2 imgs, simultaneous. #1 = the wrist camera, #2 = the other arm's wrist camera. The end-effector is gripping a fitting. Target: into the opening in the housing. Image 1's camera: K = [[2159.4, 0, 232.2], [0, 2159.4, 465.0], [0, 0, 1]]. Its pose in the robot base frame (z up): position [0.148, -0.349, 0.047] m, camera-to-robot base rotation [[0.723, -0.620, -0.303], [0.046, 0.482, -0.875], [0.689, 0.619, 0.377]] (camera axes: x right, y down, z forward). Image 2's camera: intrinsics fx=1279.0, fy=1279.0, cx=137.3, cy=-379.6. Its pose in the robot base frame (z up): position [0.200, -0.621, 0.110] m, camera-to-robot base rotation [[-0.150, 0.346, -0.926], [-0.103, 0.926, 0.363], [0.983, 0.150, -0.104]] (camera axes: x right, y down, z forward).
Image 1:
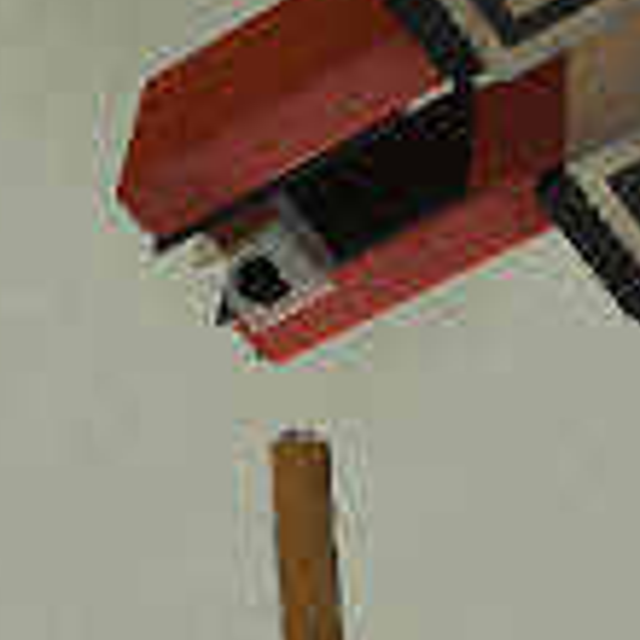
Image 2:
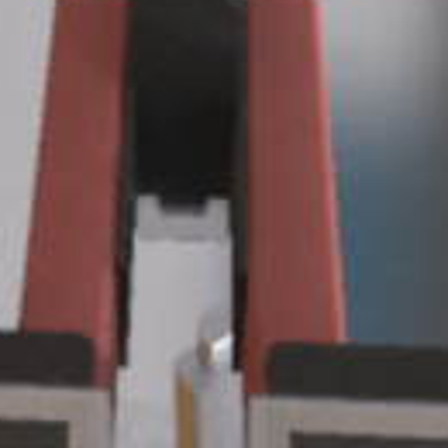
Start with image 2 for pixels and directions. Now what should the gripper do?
Swing the fitting's tail end 4 degrees farther from the camera, pivoting on its tip. Turn it 35 degrees counterclockwise, as seen from its tail end. Shift the fitting 4 mm left and 1 mm farther from the camera. Then guide it straight in.
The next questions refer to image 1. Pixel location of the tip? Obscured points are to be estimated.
(297, 451)
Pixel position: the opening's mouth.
(263, 280)
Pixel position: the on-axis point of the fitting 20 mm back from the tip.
(310, 615)
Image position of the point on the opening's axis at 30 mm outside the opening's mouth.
(255, 503)
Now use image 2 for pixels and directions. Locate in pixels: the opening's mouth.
(183, 201)
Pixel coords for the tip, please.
(220, 327)
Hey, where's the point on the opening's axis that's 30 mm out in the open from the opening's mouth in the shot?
(179, 369)
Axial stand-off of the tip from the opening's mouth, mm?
20 mm
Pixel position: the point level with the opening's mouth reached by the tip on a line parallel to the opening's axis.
(226, 211)
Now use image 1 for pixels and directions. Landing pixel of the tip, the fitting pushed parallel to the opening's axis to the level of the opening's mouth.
(300, 307)
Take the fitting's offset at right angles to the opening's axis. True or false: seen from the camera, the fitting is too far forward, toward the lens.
False
